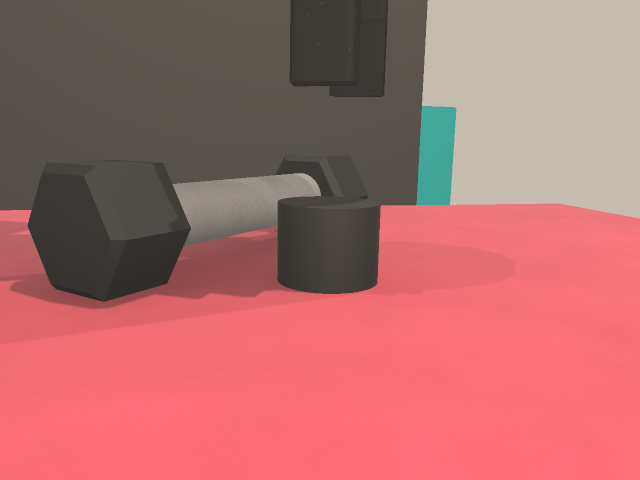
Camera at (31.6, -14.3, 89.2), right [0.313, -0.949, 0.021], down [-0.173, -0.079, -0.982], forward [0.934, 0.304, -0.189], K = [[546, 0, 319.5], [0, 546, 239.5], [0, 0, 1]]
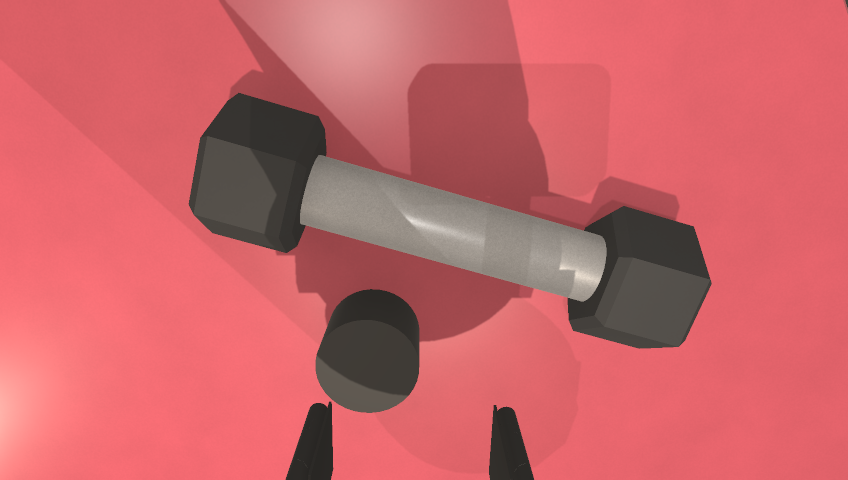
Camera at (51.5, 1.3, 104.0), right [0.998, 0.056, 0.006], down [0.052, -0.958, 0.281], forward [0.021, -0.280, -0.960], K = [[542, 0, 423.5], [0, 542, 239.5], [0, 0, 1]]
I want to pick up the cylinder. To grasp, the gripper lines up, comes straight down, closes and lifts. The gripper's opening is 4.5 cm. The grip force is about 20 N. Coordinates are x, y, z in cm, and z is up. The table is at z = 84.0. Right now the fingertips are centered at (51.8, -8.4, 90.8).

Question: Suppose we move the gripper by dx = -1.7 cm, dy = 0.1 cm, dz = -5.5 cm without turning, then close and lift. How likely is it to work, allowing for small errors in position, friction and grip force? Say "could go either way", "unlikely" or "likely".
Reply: likely
